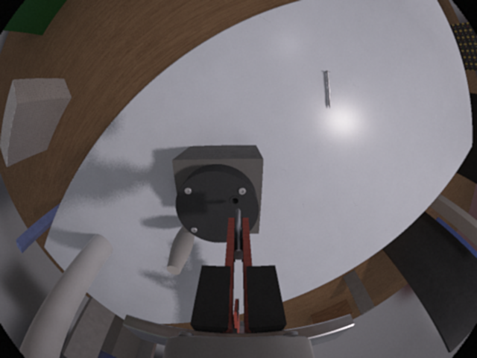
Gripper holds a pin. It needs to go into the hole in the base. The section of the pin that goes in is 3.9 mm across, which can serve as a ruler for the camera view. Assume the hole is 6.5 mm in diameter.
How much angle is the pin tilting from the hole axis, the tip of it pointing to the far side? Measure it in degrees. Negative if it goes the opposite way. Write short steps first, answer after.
Tip at (237, 207)
50 mm back along its center line: (238, 247)
If it were straight, that would be at (237, 247)
The difference has a component of 0.0 px to the near side
At about 1.09 px/mm, that's 0.0 / 1.09 = 0.0 mm
Its back end leans asin(0.0 / 50) = 0° that way
Answer: 0
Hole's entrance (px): (235, 200)
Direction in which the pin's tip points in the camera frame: [-0.01, -0.37, 0.93]
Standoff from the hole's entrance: 11.6 mm
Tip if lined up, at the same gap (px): (234, 207)
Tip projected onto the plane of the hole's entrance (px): (237, 201)
